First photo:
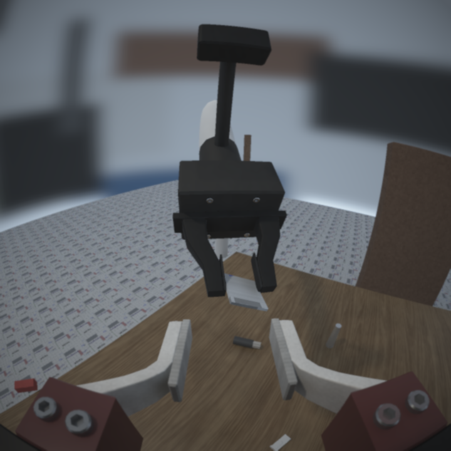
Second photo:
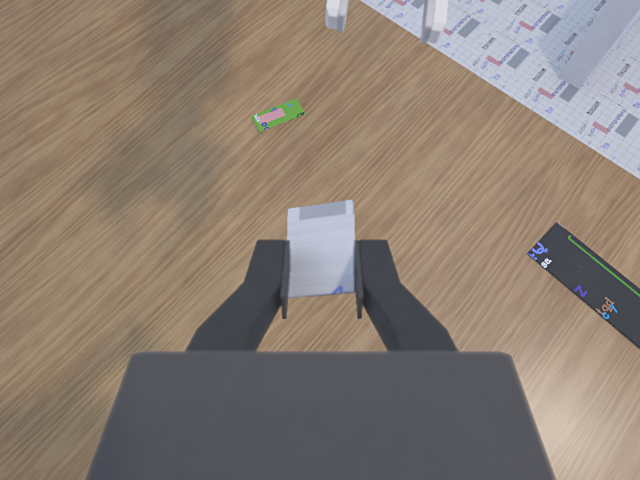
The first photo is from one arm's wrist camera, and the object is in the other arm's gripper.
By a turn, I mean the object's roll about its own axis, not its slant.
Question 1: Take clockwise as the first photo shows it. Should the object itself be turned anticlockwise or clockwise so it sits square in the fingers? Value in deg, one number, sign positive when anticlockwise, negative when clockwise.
20.7
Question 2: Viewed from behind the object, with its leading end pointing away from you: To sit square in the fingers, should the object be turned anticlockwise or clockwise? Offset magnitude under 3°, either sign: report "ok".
Clockwise
